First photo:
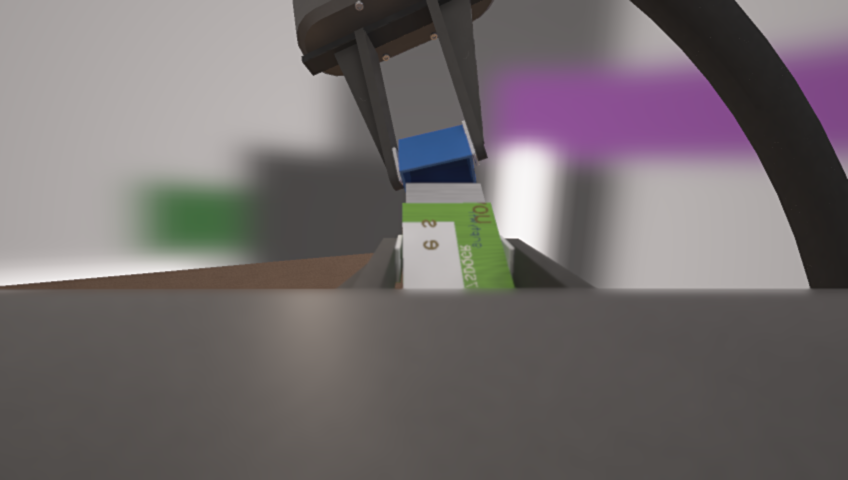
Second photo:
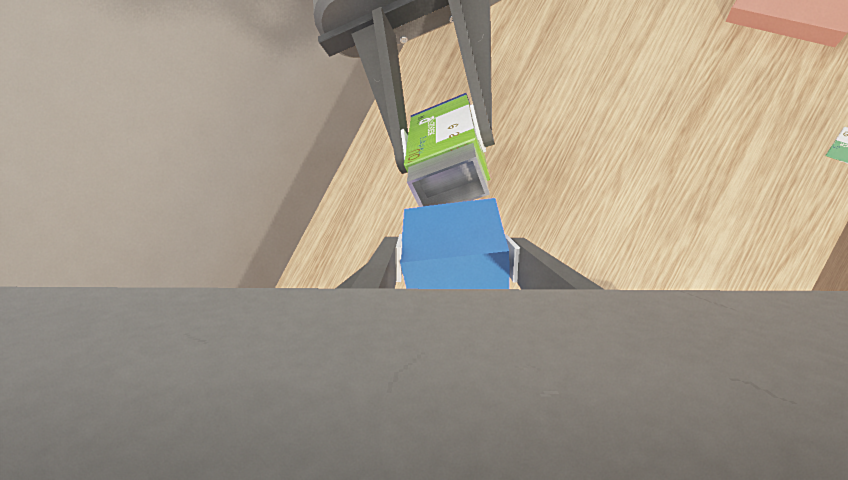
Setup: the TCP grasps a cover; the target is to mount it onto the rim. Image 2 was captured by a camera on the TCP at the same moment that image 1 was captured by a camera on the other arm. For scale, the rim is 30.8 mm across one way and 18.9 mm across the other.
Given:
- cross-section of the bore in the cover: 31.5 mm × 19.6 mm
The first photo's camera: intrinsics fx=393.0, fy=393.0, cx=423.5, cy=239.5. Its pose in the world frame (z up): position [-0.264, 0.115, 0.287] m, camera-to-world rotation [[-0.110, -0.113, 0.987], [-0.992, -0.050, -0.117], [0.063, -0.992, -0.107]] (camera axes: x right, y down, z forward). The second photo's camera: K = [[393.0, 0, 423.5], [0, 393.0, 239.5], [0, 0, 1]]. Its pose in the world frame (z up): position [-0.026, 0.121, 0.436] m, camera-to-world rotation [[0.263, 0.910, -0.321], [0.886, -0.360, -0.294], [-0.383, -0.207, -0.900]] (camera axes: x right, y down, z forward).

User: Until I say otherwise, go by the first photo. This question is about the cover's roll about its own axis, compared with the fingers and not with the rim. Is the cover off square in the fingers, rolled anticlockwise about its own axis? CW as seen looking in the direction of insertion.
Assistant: yes
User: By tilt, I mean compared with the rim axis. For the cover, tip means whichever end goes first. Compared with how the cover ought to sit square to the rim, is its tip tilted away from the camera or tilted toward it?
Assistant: Toward it
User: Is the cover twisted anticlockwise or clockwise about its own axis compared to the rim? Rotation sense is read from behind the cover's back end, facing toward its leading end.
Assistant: clockwise
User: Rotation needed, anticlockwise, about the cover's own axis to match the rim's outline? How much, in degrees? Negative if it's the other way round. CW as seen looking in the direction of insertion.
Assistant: 14
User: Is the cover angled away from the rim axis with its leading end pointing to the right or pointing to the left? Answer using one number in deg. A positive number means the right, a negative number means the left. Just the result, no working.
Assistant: 1
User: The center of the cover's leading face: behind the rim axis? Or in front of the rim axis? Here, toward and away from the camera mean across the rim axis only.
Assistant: behind
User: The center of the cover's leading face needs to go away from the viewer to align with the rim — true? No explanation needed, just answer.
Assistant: no
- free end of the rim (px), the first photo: (441, 201)
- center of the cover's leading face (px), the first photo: (439, 182)
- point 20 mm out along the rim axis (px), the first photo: (438, 174)
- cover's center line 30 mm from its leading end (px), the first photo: (434, 151)
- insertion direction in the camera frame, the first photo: [0.05, 0.69, -0.72]
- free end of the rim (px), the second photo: (448, 188)
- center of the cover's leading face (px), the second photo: (452, 226)
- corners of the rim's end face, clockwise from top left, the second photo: (406, 182), (476, 156), (489, 194), (423, 216)
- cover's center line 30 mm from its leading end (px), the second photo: (457, 280)
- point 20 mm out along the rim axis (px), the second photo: (450, 213)
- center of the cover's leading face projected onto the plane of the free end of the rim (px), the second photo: (450, 199)
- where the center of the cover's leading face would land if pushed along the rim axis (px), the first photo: (443, 211)
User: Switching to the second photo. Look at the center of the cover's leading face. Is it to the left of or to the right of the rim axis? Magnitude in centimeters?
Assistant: right, 0.06 cm
